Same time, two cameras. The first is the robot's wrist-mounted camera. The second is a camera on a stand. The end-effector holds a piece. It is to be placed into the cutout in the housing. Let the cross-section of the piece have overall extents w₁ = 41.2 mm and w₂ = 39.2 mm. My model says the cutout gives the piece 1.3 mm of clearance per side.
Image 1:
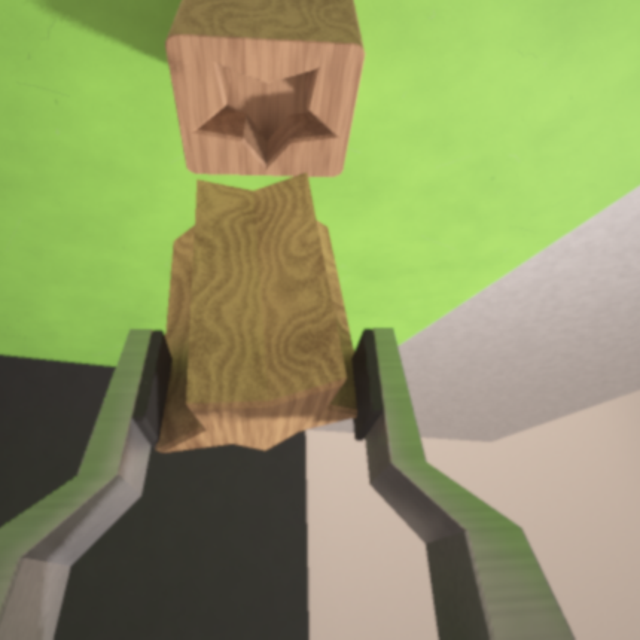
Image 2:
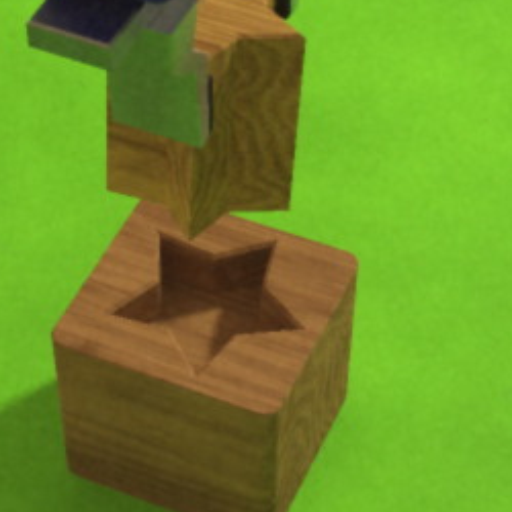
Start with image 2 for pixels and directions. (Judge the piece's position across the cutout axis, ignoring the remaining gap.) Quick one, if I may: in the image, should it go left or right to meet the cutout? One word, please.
right

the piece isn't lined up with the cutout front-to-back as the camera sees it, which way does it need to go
back, away from the camera

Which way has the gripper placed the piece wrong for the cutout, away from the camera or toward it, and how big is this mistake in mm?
Toward the camera, 1.3 mm.

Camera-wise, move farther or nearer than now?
Farther

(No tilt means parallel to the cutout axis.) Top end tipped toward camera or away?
away

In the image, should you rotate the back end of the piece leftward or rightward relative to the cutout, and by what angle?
Leftward, 2.9°

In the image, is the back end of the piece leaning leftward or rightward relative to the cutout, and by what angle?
Rightward, 2.9°

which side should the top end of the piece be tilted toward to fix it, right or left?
left
